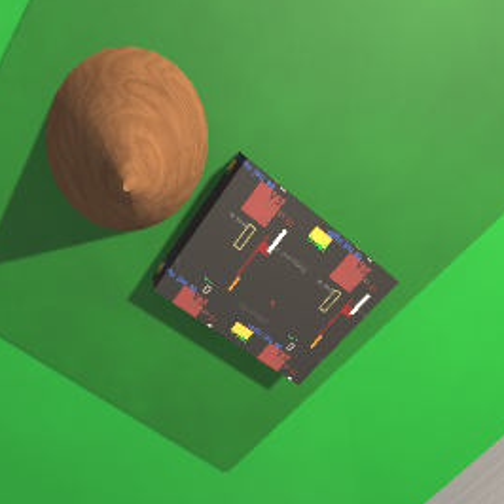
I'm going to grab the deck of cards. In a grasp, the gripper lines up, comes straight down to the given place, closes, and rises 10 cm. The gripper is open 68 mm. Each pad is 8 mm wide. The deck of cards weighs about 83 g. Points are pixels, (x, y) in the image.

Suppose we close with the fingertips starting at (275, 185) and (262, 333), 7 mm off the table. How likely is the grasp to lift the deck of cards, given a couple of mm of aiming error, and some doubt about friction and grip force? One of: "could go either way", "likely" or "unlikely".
unlikely
